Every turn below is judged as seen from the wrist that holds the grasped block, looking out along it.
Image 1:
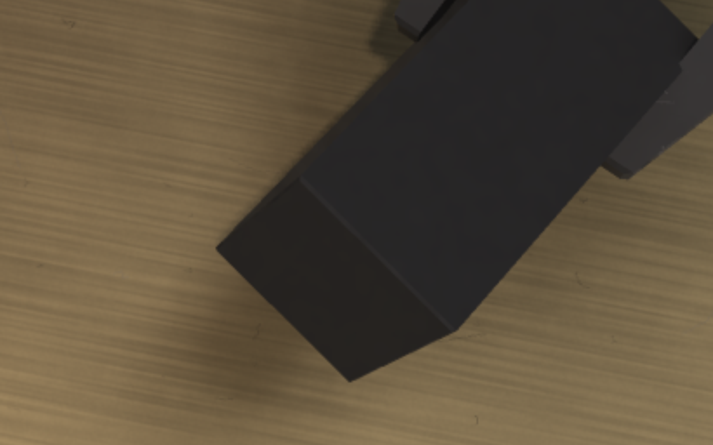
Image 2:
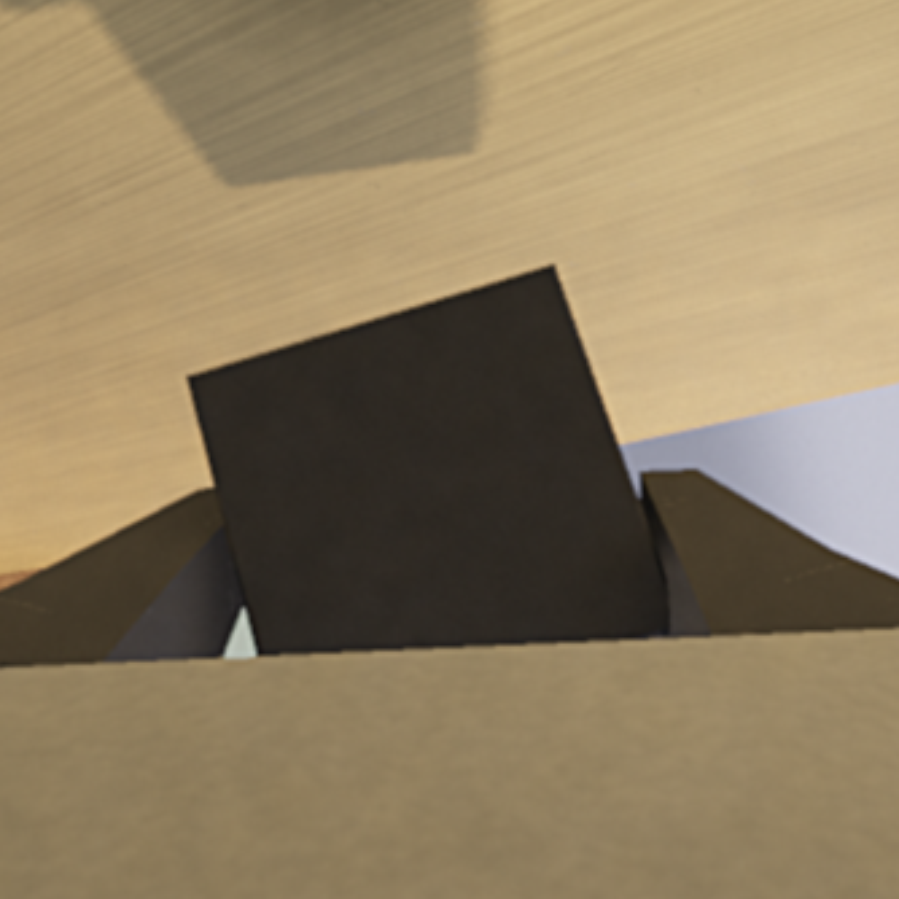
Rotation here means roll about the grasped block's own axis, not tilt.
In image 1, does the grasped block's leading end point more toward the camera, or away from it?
Toward

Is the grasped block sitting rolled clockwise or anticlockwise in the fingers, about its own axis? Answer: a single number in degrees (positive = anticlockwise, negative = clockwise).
16

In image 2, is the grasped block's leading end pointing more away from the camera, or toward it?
Away

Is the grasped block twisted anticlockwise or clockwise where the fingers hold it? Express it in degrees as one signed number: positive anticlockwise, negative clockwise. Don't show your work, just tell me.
16
